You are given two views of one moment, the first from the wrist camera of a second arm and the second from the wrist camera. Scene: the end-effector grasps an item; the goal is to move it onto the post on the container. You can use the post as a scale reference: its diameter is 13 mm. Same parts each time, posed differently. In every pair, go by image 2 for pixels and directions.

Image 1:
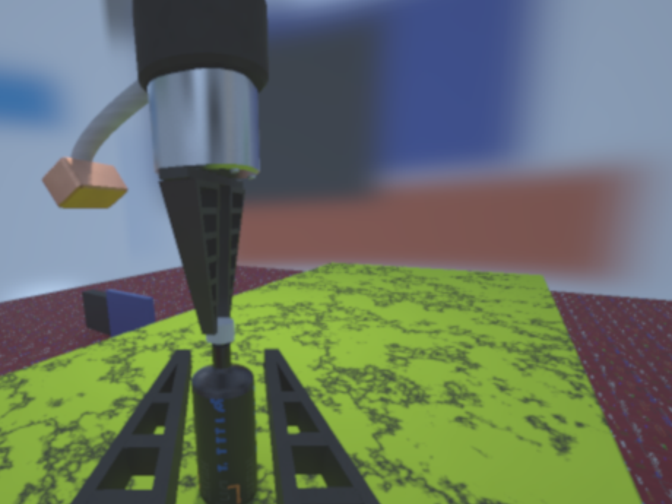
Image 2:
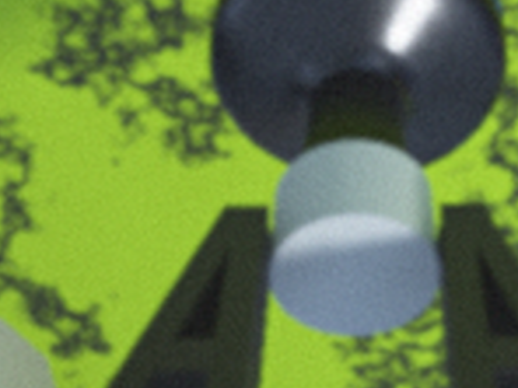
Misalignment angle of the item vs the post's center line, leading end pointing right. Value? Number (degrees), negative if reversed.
-2

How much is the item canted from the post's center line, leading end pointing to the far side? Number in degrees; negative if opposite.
0
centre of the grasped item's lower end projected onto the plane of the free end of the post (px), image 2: [354, 182]

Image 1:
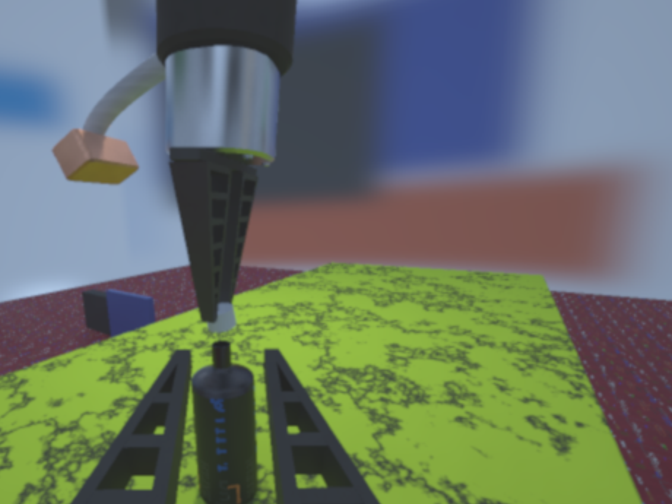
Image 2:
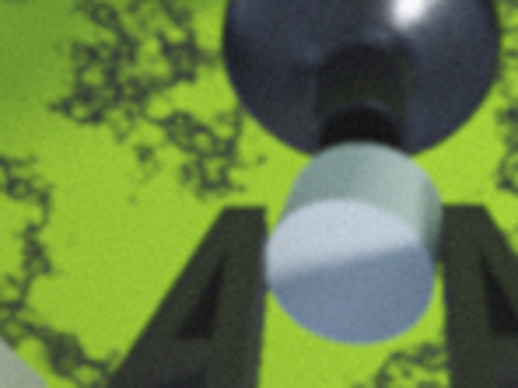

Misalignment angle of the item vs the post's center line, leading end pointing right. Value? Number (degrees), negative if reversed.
9

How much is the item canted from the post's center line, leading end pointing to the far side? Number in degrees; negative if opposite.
5
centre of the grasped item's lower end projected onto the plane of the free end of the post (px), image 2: [366, 152]
